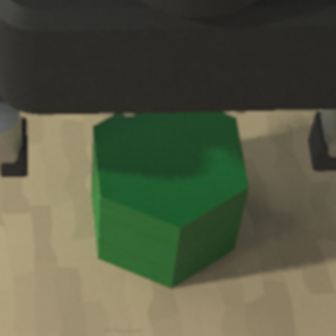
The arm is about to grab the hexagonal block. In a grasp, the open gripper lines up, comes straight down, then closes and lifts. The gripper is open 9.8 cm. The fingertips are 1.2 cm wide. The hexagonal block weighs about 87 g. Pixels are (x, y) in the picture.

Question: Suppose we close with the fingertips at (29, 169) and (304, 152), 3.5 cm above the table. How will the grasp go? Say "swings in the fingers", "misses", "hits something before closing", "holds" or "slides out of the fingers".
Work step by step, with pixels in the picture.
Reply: Way in: clear.
The fingers overlap it by 0.7 cm from their tips.
Width at the pads: 5.0 cm
Once gripped, the pads press on it head-on.
Weight: about 87 g
Center of mass: (165, 189), 0.3 cm horizontally from the middle of where it's gripped
The pads can hold that.
Answer: holds
